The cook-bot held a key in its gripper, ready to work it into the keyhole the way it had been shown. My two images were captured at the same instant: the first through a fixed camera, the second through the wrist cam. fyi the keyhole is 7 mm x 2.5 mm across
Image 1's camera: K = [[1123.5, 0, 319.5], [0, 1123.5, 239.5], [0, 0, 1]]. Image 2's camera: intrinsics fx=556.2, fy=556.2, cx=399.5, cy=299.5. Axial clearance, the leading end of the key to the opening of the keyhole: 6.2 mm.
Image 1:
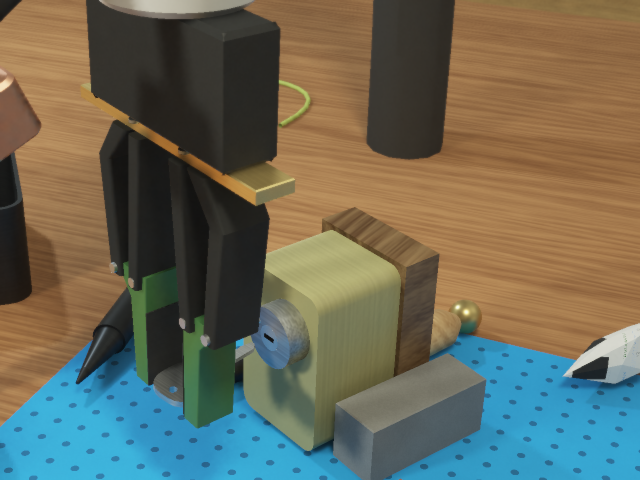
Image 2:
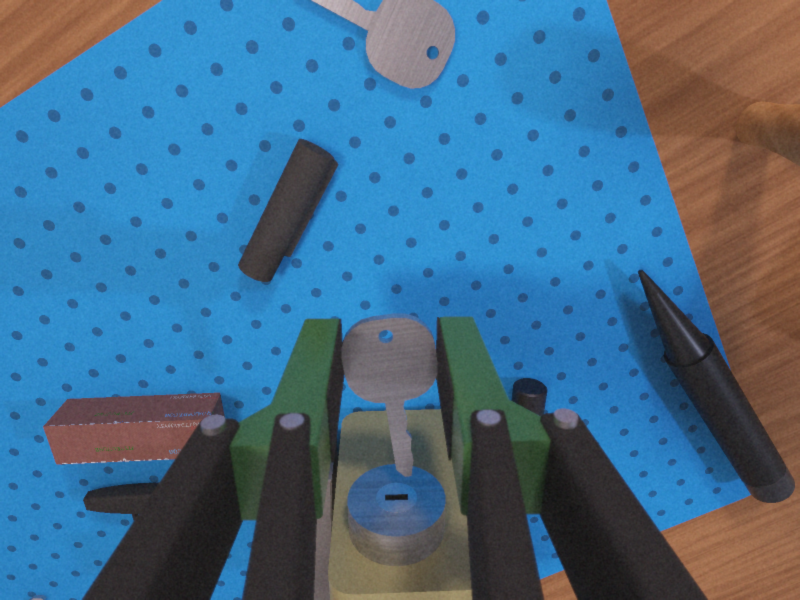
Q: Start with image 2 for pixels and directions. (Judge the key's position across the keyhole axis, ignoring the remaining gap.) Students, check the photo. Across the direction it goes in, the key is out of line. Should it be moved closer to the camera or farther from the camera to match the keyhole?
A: Closer
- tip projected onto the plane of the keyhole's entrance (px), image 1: (263, 340)
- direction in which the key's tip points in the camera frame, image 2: [0.13, 0.92, 0.38]
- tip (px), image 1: (253, 344)
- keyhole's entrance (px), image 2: (396, 497)
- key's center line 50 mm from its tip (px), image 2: (384, 328)
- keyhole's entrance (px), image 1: (269, 338)
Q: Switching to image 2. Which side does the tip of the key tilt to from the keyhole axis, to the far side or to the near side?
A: near side
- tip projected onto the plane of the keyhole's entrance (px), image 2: (408, 489)
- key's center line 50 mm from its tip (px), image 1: (169, 394)
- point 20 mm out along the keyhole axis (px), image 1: (233, 353)
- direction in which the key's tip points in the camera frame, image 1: [0.68, -0.36, 0.64]
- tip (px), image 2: (408, 474)
